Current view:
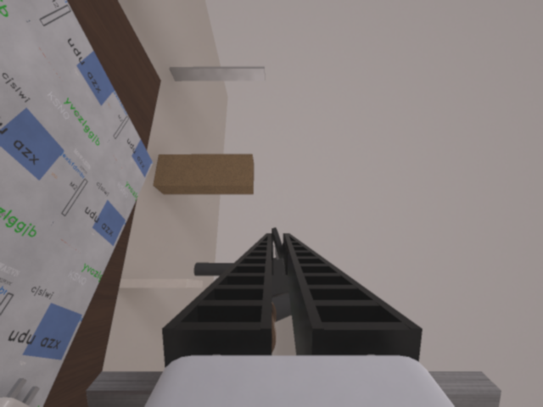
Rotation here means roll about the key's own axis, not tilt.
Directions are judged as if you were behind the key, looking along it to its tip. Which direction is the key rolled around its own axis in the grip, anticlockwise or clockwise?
anticlockwise
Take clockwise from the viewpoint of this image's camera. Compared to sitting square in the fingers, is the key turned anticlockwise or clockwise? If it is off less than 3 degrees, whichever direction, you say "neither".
anticlockwise
